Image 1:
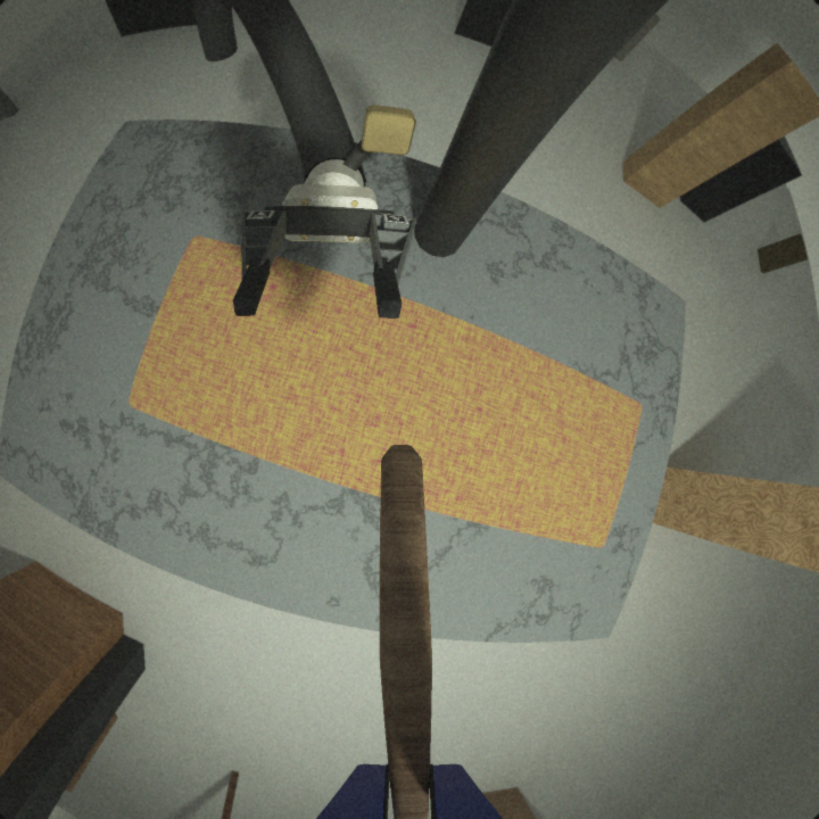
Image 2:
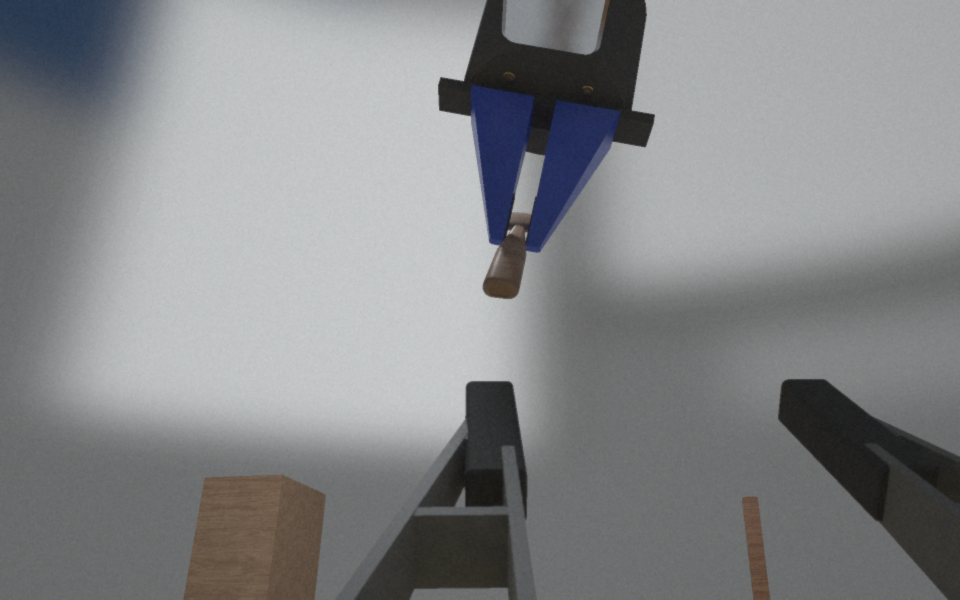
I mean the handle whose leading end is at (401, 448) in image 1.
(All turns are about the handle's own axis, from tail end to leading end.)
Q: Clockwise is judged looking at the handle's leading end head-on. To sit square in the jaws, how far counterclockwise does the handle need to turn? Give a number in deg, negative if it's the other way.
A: -4.2
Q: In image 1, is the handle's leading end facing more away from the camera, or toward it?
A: away
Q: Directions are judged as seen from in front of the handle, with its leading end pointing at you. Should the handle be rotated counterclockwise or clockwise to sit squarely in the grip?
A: clockwise
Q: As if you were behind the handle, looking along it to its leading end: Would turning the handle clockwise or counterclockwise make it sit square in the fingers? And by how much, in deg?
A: counterclockwise, 4.2°
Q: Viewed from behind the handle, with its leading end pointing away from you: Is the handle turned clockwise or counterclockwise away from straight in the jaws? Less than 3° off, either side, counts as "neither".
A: clockwise
